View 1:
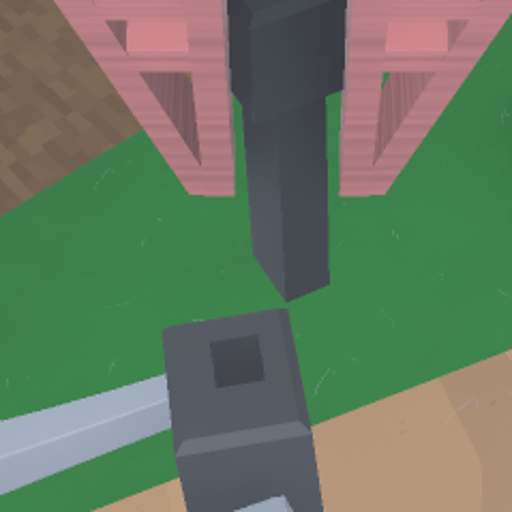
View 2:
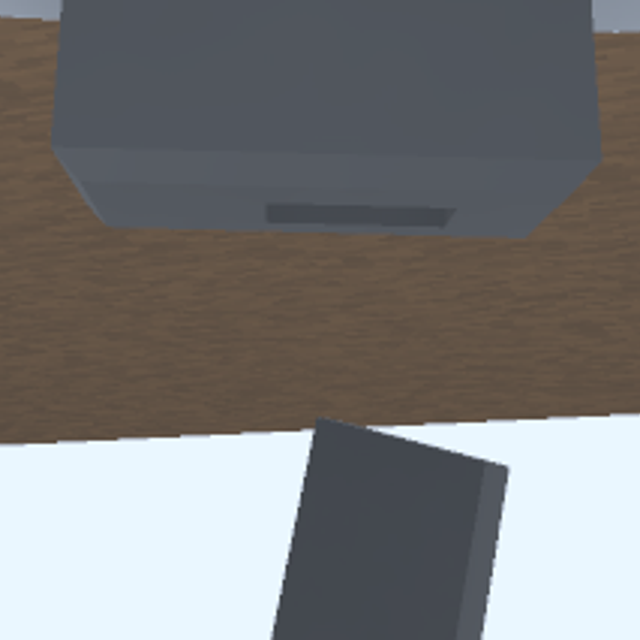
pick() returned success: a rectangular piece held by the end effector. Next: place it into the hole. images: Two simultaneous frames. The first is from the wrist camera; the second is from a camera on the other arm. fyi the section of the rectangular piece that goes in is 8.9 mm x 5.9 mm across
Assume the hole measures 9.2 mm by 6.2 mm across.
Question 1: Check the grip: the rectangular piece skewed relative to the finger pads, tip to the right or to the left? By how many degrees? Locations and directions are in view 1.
2° right
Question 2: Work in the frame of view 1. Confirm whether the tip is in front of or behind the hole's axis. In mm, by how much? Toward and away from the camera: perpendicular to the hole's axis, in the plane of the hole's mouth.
3.4 mm behind
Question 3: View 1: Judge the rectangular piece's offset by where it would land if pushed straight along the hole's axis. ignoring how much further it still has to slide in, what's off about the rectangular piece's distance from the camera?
it's too far
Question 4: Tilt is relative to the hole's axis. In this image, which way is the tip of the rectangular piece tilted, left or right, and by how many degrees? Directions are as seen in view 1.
Left, 3 degrees
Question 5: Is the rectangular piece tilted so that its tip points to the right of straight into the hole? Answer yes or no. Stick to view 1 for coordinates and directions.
no
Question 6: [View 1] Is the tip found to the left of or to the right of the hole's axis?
Right
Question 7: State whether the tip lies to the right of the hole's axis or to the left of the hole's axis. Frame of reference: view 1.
Right
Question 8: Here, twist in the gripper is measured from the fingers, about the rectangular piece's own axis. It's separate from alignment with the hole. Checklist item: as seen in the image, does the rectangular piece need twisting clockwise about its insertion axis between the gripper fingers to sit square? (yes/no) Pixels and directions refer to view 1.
Yes
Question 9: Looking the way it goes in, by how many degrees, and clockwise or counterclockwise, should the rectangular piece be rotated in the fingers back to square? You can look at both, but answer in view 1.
It should be rotated 27° clockwise back to square.
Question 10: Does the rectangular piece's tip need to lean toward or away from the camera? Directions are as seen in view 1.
It needs to lean toward the camera.
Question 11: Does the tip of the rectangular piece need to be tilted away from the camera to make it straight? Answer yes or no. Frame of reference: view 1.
no
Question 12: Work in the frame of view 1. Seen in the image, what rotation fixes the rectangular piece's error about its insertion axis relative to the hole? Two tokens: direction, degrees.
clockwise 19
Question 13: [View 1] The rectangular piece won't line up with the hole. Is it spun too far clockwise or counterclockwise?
It's spun 19° too far counterclockwise.
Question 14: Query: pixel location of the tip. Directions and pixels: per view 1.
(290, 269)
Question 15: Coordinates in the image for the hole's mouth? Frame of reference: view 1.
(237, 360)
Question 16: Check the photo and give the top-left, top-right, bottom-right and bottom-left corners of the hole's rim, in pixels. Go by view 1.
(209, 342), (257, 334), (265, 380), (215, 388)
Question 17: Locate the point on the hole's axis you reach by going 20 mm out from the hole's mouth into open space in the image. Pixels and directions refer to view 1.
(213, 228)
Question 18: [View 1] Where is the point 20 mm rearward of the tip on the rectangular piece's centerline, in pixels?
(285, 148)
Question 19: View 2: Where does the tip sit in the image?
(414, 441)
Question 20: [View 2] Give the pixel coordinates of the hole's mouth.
(358, 215)
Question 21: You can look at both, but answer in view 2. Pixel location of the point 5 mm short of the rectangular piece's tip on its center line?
(394, 547)
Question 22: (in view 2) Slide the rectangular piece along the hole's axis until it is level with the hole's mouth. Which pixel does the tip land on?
(410, 240)
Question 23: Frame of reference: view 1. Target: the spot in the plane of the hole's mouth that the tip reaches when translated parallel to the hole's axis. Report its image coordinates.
(299, 333)
